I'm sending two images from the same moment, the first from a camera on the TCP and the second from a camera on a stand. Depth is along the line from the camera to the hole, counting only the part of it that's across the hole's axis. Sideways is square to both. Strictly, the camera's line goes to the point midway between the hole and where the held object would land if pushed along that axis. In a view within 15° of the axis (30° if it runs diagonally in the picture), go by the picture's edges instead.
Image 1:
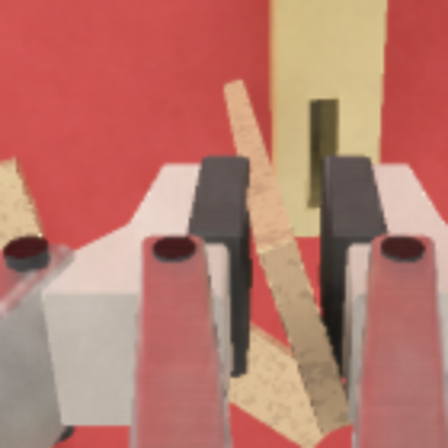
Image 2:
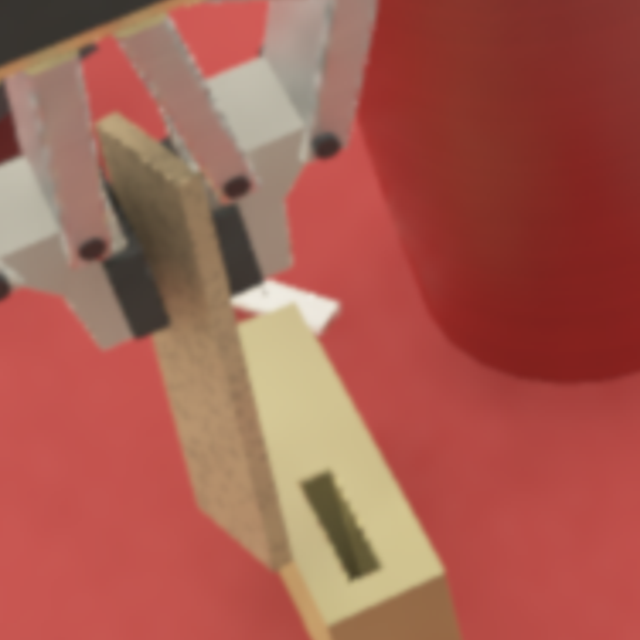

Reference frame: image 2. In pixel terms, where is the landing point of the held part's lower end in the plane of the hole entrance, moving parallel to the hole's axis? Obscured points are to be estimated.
(246, 537)
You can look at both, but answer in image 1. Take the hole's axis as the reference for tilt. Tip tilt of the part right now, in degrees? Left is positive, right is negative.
+4°
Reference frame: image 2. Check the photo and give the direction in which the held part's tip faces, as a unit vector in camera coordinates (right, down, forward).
[0.06, 0.79, 0.61]
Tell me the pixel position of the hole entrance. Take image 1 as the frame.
(322, 156)
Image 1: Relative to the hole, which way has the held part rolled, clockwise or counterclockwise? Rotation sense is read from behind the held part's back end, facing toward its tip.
counterclockwise
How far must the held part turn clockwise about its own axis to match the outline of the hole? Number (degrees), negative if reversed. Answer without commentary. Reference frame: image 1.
+17
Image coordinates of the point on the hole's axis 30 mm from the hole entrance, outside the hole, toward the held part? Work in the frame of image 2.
(307, 417)
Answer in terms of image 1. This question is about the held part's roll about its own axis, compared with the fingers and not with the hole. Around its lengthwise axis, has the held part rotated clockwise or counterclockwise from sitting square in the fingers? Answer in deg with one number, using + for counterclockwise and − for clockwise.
+17
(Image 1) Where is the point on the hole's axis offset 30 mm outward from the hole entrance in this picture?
(337, 219)
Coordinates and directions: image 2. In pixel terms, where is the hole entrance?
(339, 524)
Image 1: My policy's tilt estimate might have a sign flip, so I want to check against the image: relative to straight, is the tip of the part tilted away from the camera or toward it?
The tip is tilted away from the camera.
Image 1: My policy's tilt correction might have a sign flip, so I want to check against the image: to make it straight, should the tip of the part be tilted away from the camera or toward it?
The tip should be tilted toward the camera.
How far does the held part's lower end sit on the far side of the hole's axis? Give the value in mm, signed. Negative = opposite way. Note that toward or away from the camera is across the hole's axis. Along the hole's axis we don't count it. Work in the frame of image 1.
-7.7
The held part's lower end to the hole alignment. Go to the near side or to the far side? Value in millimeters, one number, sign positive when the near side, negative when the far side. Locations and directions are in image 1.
-7.7
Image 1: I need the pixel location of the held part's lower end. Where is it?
(250, 134)
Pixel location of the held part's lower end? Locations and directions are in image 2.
(245, 533)
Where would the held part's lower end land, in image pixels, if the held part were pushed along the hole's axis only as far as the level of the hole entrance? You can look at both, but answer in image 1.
(250, 132)
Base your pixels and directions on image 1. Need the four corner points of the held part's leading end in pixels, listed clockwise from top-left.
(223, 85), (242, 78), (276, 181), (257, 187)
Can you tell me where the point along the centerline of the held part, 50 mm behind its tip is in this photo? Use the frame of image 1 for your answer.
(274, 218)
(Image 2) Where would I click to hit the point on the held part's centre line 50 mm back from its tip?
(191, 323)
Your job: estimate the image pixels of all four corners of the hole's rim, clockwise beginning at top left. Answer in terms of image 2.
(299, 482), (329, 469), (381, 567), (350, 581)
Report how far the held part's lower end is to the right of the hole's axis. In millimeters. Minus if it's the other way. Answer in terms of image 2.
-15.9
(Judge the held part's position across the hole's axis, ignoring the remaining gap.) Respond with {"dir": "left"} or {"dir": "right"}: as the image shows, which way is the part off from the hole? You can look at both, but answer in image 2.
{"dir": "left"}
